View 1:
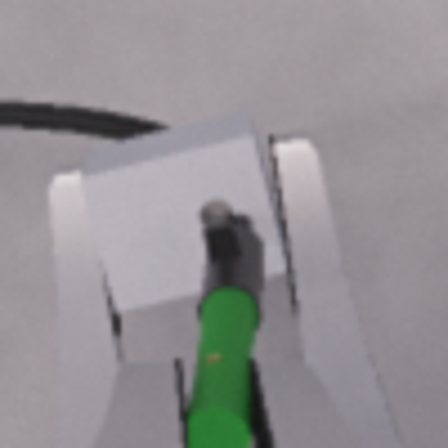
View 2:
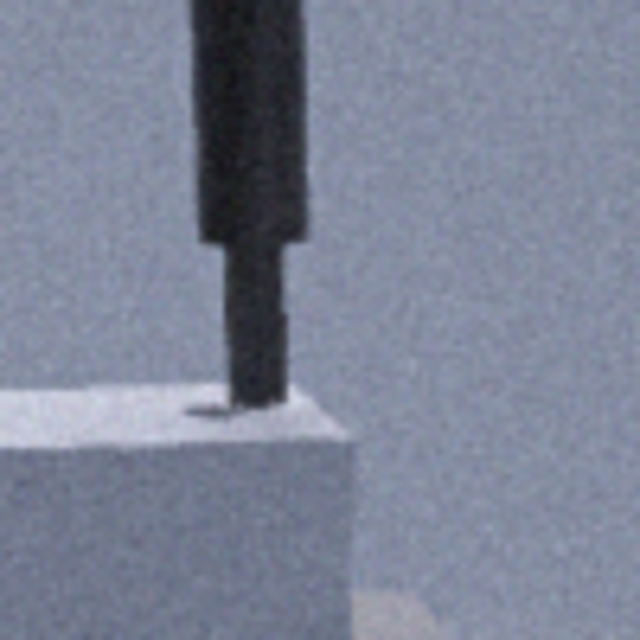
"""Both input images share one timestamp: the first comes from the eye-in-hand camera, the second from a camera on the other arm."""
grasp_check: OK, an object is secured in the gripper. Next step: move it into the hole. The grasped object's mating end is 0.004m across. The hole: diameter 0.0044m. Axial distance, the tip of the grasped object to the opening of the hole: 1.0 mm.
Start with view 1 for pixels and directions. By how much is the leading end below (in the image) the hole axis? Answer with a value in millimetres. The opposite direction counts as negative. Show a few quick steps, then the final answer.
Leading end at (238,227), hole at (216,216)
Gap along the axis ≈ 1.0 mm
Pushed straight in, it lands at (238,225)
Its miss has a component of 9.4 px toward the bottom of the picture
Scale that way ≈ 7.4 px/mm
Offset = 9.4 / 7.4 = 1.3 mm
=> 1.3

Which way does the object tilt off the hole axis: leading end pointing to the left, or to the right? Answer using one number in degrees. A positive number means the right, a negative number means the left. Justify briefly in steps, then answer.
Leading end at (238,227)
50 mm back along its center line: (223,366)
If it were straight, that would be at (240,337)
The difference has a component of 16.2 px to the left
At about 9.71 px/mm, that's 16.2 / 9.71 = 1.7 mm
Its tail end leans asin(1.7 / 50) = 2° that way, so its leading end points to the right
=> 2

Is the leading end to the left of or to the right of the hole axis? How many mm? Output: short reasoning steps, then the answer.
Leading end at (238,227), hole at (216,216)
Gap along the axis ≈ 1.0 mm
Pushed straight in, it lands at (238,225)
Its miss has a component of 22.4 px to the right
Scale that way ≈ 7.6 px/mm
Offset = 22.4 / 7.6 = 2.9 mm
=> 2.9 mm right

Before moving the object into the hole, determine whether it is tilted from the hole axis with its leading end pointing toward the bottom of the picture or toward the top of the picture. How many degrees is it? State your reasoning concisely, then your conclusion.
Leading end at (238,227)
50 mm back along its center line: (223,366)
If it were straight, that would be at (240,337)
The difference has a component of 30.2 px toward the bottom of the picture
At about 9.29 px/mm, that's 30.2 / 9.29 = 3.3 mm
Its tail end leans asin(3.3 / 50) = 4° that way, so its leading end points toward the top of the picture
=> 4° up

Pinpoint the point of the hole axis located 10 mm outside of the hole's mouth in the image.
(215,233)

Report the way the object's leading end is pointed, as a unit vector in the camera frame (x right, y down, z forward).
[0.09, -0.29, 0.95]

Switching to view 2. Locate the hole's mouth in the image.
(214,411)

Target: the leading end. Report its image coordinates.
(257,401)

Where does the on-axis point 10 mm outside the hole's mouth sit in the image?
(215,262)

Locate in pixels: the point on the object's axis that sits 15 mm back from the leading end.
(251,176)

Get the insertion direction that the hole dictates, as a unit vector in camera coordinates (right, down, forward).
[0.01, 0.98, 0.21]

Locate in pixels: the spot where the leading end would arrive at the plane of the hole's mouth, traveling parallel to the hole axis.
(257,416)

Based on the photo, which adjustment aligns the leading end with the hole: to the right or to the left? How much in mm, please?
2.9 mm left

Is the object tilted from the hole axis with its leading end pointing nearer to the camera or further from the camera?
further

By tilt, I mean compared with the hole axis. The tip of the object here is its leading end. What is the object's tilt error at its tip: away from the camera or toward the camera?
The tip is off by 4° away from the camera.
